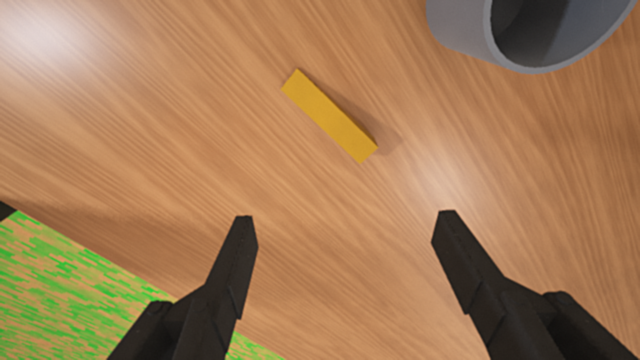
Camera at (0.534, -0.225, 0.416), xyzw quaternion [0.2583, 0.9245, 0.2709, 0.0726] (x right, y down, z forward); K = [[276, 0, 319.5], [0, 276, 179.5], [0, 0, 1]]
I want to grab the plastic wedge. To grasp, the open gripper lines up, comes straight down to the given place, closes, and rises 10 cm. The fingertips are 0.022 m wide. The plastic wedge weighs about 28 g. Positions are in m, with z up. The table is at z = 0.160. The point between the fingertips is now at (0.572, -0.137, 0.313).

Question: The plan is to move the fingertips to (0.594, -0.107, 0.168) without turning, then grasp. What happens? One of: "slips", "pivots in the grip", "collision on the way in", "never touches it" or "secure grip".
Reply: slips

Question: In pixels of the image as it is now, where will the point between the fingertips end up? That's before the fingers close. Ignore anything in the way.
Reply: (327, 158)

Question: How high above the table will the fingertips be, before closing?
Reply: 0.008 m

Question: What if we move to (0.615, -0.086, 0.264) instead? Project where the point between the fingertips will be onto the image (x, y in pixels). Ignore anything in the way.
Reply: (322, 248)

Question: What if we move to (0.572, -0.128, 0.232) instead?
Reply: (341, 162)

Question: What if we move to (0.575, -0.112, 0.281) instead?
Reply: (354, 220)

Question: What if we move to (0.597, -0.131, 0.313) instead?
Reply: (308, 253)

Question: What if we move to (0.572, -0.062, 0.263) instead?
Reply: (384, 245)

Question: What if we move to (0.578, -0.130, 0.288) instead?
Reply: (337, 211)
